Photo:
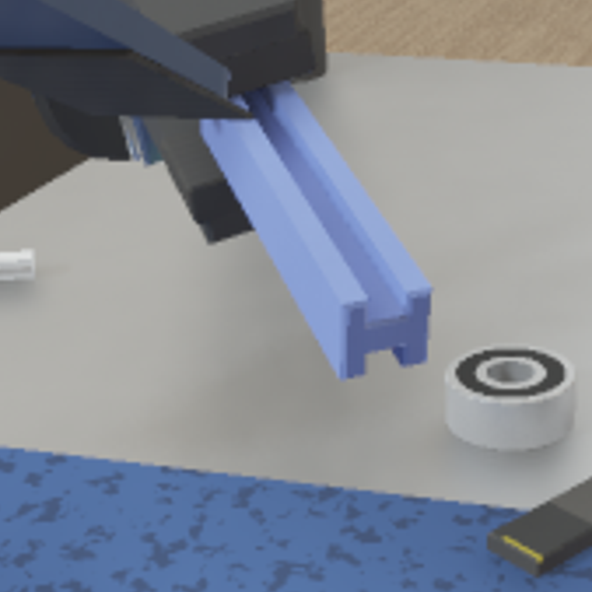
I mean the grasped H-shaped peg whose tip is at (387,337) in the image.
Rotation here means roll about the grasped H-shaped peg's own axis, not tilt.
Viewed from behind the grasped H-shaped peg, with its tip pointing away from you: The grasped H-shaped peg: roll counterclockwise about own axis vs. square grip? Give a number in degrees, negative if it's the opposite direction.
10
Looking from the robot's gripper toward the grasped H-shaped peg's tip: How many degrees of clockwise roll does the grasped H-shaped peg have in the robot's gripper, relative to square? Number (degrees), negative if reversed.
-10
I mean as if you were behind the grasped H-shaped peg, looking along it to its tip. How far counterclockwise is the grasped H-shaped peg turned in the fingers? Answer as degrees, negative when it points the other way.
10
